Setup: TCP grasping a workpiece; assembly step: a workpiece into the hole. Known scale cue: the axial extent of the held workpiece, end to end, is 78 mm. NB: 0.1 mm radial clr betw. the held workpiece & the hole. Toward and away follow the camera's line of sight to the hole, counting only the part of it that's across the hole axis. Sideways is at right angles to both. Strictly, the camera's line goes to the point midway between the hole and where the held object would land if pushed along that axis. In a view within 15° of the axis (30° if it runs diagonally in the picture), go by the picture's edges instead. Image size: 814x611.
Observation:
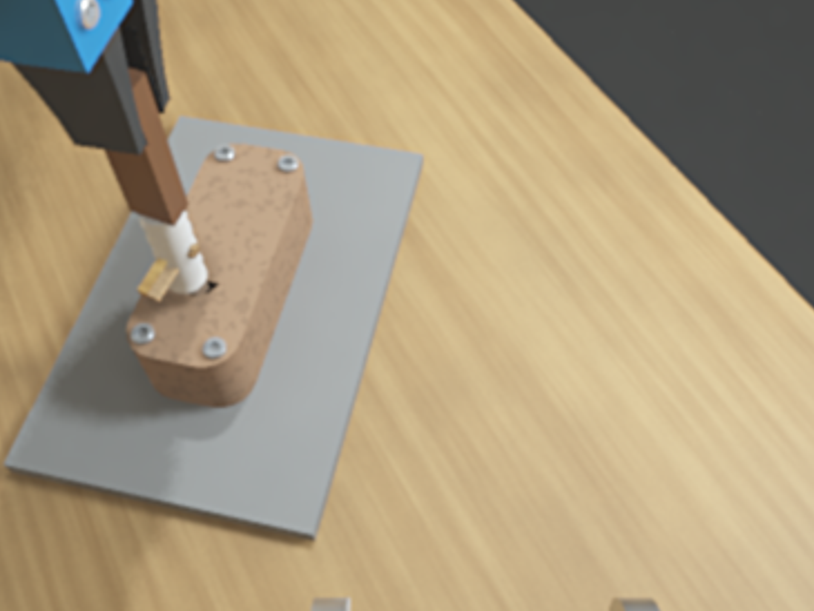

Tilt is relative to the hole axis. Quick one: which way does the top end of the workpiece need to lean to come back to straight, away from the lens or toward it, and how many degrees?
Away from the lens, 3°
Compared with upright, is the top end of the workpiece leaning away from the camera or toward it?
toward
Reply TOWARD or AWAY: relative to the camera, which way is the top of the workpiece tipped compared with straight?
TOWARD
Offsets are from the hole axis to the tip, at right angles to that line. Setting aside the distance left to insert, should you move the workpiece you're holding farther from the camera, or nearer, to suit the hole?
Farther
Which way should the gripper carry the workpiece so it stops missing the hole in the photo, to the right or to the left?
It should carry it to the right.
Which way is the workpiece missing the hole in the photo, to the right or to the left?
It's missing it to the left.
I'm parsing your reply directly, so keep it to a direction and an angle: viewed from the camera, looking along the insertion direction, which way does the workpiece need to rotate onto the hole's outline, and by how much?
counterclockwise 9°
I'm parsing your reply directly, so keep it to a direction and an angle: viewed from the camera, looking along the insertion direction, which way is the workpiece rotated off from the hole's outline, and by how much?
clockwise 9°
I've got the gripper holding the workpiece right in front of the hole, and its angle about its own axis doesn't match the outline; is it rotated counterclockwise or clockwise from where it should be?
It's rotated 9° clockwise from where it should be.
